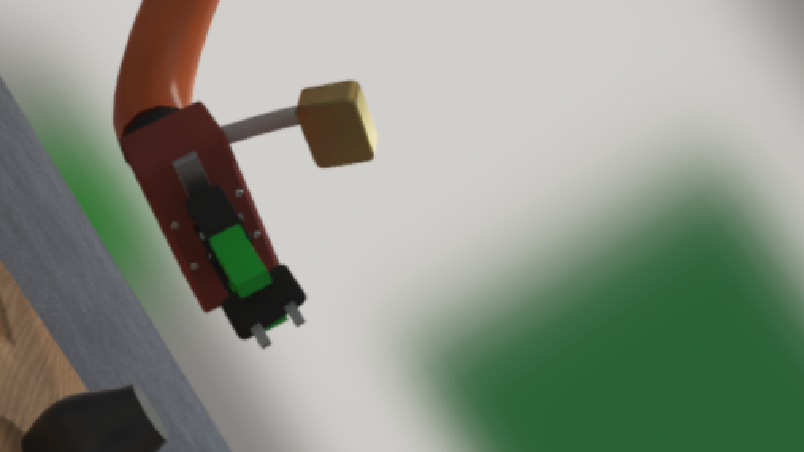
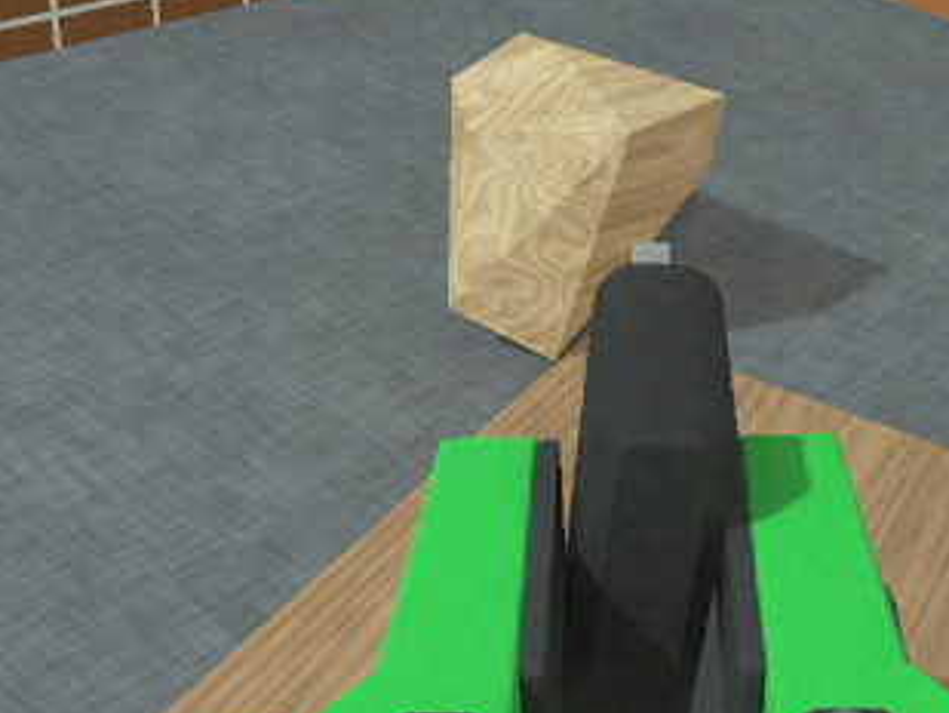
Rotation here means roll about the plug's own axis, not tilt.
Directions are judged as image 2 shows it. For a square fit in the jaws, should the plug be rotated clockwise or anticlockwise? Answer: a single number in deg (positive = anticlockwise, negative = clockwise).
7
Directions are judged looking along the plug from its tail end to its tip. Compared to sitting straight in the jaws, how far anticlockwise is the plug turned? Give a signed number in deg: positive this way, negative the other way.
-7
